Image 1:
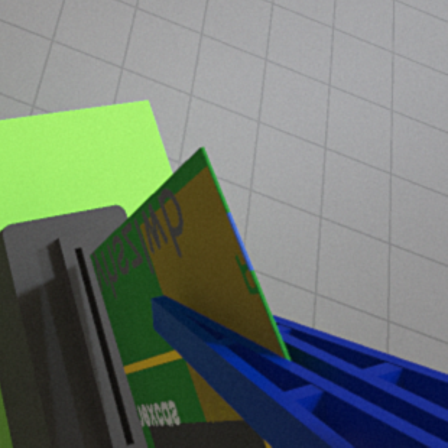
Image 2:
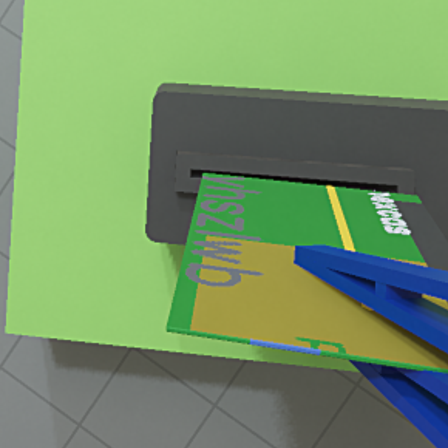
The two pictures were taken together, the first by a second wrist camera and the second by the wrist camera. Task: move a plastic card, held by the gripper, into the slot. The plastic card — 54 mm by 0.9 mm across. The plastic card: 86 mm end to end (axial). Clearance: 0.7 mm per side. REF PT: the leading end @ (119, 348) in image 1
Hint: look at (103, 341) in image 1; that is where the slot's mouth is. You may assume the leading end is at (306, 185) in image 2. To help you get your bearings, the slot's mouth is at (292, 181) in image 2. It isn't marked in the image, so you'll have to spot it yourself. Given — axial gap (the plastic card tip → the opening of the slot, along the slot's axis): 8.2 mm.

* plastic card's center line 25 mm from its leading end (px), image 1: (147, 337)
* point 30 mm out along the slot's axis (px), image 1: (149, 335)
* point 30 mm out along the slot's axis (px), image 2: (311, 206)
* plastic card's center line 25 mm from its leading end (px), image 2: (314, 218)
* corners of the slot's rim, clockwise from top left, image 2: (191, 169), (397, 185), (397, 194), (191, 177)
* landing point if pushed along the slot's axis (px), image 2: (301, 179)
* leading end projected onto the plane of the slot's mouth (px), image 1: (107, 349)

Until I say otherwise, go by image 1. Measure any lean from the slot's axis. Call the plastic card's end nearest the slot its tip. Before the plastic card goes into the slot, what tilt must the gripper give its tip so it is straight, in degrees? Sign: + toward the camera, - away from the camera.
+7°

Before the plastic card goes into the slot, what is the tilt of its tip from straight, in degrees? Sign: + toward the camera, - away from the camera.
-7°

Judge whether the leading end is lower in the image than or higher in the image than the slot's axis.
lower

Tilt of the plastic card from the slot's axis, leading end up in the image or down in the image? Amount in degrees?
5° down

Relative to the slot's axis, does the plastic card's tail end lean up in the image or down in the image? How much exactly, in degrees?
5° up

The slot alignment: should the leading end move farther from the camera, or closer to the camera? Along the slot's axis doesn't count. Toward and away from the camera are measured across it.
closer

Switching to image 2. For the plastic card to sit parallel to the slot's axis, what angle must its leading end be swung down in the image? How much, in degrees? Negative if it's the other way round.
6

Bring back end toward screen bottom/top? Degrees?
Toward screen top, 6°

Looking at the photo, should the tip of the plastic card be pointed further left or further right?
It should be pointed further left.

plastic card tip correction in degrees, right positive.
-6
